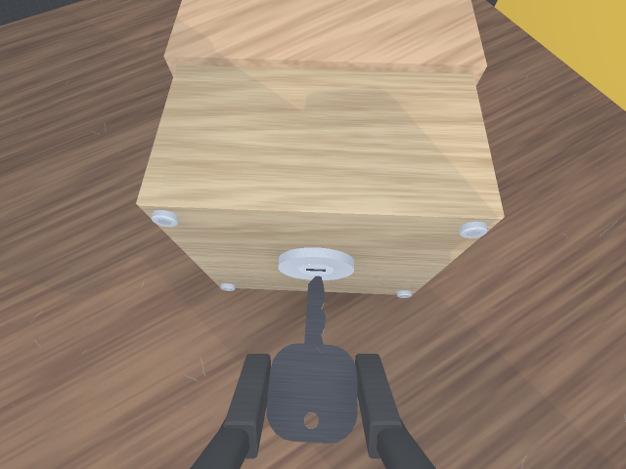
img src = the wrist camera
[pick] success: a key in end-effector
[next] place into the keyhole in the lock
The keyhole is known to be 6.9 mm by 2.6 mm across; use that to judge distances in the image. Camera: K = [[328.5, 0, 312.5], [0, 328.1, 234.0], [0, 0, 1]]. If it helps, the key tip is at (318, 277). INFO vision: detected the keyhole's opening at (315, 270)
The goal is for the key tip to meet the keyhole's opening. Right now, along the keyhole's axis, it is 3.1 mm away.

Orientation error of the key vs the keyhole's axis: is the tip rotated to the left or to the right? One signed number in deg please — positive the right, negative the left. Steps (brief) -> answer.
Tip at (318, 277)
30 mm back along its center line: (313, 370)
If it were straight, that would be at (314, 371)
The difference has a component of 1.2 px to the left
At about 3.29 px/mm, that's 1.2 / 3.29 = 0.4 mm
Its tail end leans asin(0.4 / 30) = 1° that way, so its tip points to the right
Final answer: 1
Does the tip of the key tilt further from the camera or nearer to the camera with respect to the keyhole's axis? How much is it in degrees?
Further, 6°
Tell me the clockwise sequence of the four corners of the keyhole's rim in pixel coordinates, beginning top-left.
(306, 268), (325, 269), (325, 271), (306, 270)
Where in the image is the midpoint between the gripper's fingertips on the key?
(312, 367)
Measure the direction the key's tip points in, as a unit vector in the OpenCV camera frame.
[0.05, -0.87, 0.50]
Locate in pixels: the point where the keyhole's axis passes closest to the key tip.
(315, 278)
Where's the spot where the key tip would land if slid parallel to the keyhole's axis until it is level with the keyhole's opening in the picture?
(318, 268)
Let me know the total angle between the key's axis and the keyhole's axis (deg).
6°
